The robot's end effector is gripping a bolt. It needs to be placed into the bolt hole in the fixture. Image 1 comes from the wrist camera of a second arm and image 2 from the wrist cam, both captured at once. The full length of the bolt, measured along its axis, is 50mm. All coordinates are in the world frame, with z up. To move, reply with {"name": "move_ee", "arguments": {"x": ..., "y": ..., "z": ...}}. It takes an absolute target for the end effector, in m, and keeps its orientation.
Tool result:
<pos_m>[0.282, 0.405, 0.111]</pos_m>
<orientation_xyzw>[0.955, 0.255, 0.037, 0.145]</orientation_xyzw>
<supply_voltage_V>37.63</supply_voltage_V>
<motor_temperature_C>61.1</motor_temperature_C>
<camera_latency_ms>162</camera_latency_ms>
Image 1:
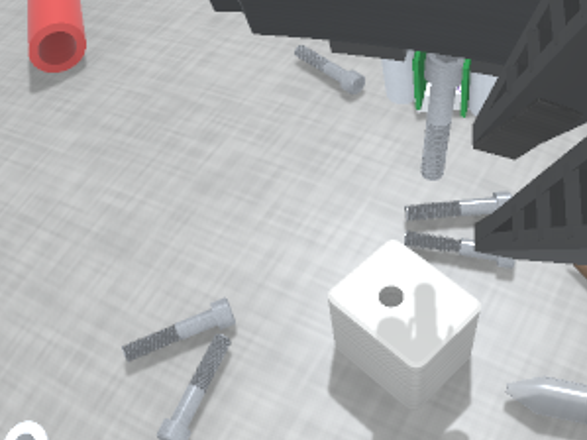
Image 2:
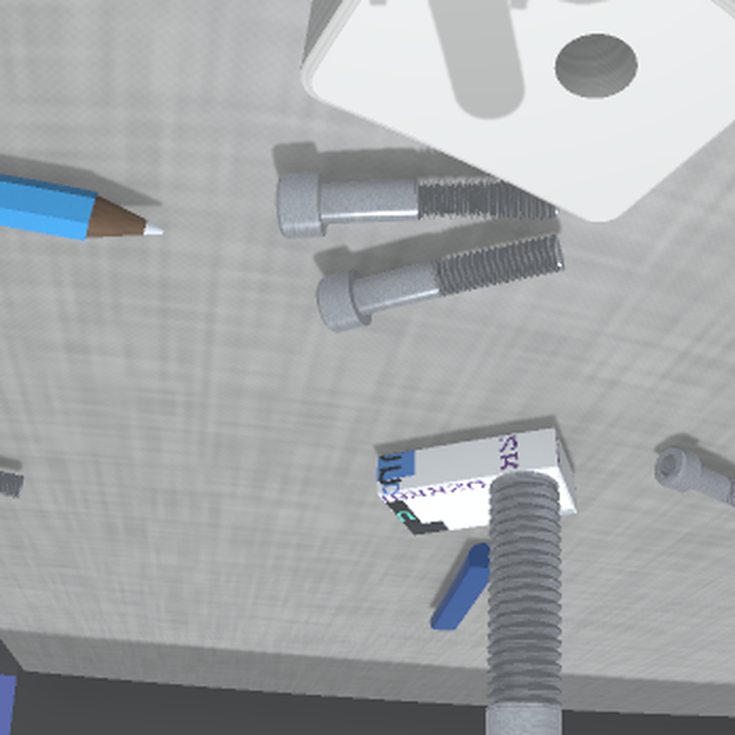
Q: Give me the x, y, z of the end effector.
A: [0.282, 0.405, 0.111]
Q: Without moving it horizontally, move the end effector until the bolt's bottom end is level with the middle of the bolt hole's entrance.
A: {"name": "move_ee", "arguments": {"x": 0.282, "y": 0.405, "z": 0.071}}
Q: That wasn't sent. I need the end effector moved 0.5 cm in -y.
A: {"name": "move_ee", "arguments": {"x": 0.282, "y": 0.400, "z": 0.111}}
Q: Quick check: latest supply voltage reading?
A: 37.63 V
